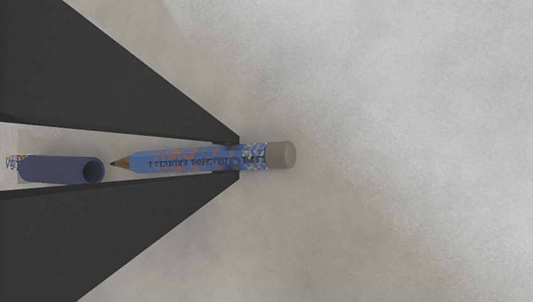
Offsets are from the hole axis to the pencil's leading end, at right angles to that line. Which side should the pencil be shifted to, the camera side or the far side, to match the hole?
The camera side, 3.3 mm.

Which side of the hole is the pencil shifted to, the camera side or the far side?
The far side, 3.3 mm.

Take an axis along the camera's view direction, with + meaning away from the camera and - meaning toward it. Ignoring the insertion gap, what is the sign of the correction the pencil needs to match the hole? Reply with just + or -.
-

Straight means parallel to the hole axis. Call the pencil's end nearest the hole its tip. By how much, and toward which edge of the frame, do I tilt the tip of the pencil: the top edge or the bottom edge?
3.4° toward the top edge

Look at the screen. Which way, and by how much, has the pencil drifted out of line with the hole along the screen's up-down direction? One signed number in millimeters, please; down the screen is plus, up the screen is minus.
-4.3 mm
